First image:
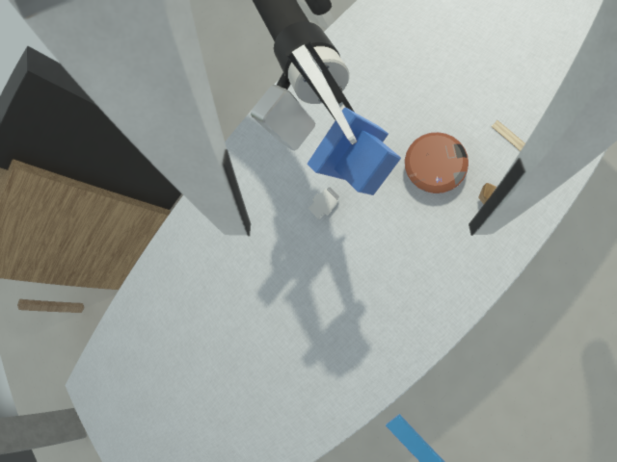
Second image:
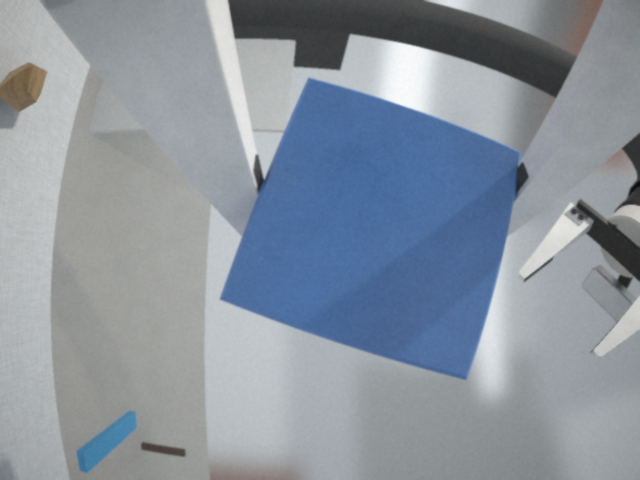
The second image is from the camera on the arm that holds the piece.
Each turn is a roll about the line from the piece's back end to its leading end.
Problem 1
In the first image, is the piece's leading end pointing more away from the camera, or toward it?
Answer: Toward
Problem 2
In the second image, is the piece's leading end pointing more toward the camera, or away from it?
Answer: Away
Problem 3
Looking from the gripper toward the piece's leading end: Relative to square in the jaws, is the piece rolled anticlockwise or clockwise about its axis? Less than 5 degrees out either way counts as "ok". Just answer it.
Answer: Clockwise
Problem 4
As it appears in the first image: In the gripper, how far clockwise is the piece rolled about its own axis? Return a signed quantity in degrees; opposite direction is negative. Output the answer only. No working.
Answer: -19
